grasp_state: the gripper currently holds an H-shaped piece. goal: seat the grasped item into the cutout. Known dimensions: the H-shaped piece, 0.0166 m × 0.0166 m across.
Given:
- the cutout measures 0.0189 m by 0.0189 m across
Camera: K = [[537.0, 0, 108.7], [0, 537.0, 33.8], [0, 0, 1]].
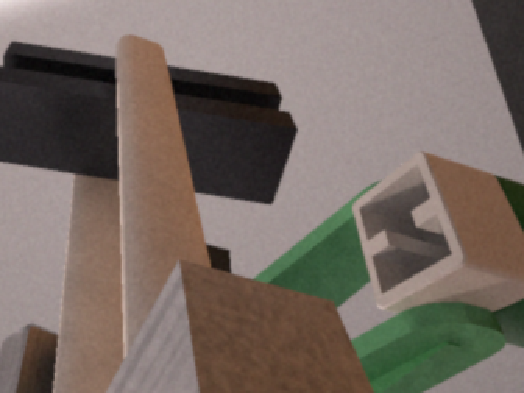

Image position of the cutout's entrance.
x=399, y=228
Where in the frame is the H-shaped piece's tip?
x=275, y=141
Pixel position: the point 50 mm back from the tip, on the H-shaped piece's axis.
x=15, y=100
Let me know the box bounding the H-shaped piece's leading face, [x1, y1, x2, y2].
[257, 90, 298, 195]
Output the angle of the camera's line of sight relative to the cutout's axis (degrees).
51°
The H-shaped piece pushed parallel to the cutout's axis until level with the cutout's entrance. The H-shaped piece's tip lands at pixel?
x=417, y=186
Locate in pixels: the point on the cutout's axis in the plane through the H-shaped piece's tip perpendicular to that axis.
x=258, y=185
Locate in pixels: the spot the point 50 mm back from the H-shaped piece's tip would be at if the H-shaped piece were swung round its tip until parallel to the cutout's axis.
x=21, y=61
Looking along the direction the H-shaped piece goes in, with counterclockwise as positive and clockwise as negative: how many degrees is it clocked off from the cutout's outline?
19°
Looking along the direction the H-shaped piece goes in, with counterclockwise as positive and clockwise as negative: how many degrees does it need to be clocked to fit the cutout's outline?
-19°
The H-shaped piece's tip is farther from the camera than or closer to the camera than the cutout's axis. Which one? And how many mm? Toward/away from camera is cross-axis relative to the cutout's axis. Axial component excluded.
closer, 2.3 mm
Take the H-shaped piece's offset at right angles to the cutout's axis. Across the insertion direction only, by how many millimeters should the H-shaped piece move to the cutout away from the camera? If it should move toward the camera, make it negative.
+2.3 mm
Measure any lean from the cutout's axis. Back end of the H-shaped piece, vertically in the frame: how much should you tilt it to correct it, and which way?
8°, up
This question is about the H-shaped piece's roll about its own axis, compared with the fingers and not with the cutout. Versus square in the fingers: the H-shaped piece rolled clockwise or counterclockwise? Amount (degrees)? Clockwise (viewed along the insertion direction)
0°
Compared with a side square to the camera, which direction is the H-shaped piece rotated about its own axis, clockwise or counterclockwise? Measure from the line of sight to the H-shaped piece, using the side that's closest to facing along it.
clockwise
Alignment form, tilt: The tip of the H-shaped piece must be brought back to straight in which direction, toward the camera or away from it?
The tip must be brought back 9° away from the camera.
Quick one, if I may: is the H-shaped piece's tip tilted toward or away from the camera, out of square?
Toward
